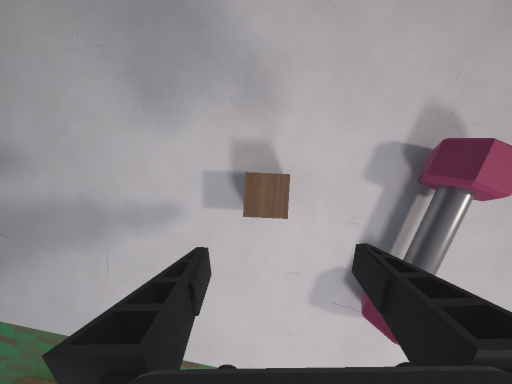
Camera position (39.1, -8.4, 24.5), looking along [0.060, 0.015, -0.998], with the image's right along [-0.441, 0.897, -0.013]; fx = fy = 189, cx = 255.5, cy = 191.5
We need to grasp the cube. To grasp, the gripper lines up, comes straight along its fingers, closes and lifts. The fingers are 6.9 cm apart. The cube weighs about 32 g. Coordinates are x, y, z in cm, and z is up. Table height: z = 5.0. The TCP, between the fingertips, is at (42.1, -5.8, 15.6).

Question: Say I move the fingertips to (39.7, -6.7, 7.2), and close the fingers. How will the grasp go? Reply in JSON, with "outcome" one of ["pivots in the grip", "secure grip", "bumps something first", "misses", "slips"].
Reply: {"outcome": "secure grip"}

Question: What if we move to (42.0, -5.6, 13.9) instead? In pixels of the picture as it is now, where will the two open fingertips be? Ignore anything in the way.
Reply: (220, 249) and (342, 246)

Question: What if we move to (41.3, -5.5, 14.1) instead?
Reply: (226, 239) and (350, 237)
